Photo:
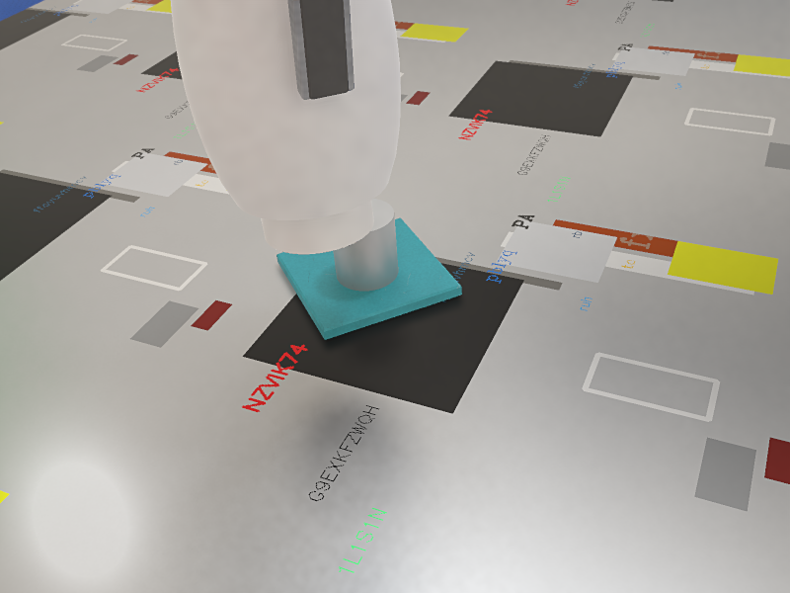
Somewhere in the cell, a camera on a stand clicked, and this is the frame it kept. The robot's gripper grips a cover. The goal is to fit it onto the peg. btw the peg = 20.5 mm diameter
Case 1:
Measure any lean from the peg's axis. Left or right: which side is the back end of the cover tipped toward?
Left
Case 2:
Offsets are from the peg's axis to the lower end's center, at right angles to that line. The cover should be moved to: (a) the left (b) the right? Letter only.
b
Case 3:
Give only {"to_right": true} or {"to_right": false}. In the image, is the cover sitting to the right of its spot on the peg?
{"to_right": false}
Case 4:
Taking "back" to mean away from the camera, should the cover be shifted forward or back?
back
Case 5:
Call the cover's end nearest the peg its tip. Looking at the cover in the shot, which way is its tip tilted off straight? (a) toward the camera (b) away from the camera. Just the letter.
a
